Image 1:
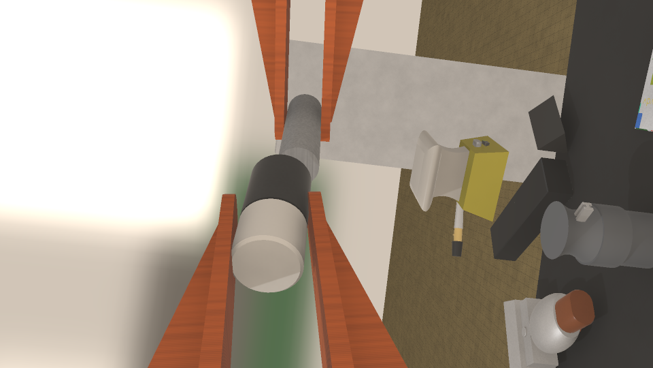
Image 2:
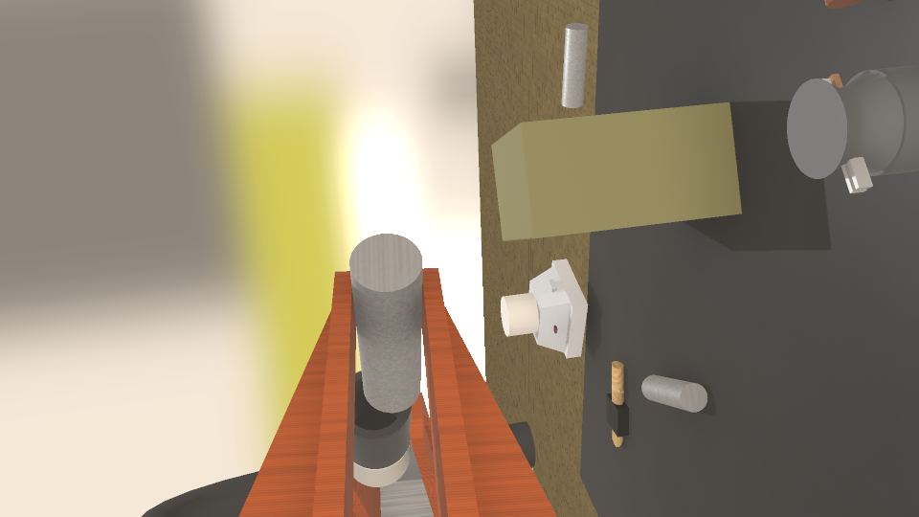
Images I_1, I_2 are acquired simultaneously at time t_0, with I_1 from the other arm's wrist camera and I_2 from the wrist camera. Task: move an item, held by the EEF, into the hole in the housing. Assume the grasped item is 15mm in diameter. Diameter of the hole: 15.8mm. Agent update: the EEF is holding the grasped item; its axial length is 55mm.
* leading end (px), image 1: [297, 166]
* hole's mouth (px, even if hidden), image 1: [281, 180]
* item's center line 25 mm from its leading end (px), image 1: [301, 137]
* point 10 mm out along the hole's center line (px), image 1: [283, 164]
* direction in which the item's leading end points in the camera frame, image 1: [-0.01, 0.48, -0.88]
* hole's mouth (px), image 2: [373, 402]
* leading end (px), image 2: [392, 386]
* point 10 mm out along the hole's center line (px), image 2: [372, 387]
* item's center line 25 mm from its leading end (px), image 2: [389, 336]
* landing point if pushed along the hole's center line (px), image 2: [392, 400]
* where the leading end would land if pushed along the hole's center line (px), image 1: [296, 181]
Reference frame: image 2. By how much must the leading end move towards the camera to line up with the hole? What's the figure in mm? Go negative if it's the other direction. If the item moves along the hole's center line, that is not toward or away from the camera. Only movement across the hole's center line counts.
0
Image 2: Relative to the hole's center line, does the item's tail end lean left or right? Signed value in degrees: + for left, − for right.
+0.5
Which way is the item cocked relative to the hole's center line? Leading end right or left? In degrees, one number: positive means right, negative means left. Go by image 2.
+0.5
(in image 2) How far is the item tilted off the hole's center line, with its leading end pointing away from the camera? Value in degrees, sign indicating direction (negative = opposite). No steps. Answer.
-4.0
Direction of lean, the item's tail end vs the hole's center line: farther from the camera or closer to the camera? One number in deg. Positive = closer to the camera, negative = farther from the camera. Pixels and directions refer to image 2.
-4.0
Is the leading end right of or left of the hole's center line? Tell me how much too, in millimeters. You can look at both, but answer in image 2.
5 mm right
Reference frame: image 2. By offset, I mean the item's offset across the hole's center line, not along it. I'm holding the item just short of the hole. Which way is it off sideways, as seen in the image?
Right.
